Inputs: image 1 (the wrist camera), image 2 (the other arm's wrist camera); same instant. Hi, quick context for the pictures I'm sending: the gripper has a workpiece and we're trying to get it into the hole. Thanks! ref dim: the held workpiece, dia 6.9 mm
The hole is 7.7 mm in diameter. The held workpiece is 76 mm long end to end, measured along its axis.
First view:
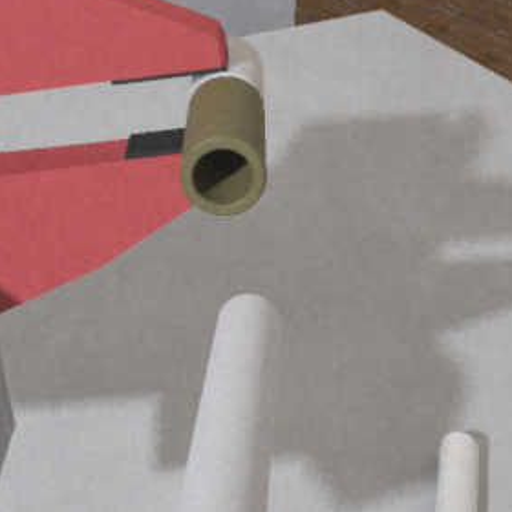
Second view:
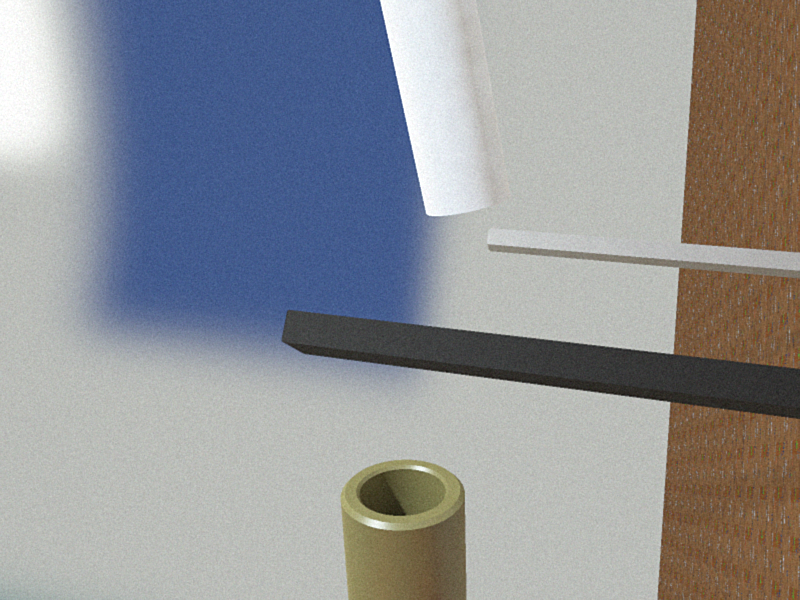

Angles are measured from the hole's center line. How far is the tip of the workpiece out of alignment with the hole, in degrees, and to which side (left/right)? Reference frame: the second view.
10 degrees, right
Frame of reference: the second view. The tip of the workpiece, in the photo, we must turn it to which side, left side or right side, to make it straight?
left
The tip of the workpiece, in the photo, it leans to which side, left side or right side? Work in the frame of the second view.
right
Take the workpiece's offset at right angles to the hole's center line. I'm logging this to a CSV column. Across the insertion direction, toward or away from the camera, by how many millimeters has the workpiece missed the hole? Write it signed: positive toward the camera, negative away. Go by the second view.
-2
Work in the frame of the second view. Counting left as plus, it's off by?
-6 mm
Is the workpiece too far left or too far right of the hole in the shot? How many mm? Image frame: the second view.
Right, 6 mm
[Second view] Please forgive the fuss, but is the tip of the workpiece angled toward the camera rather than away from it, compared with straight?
No
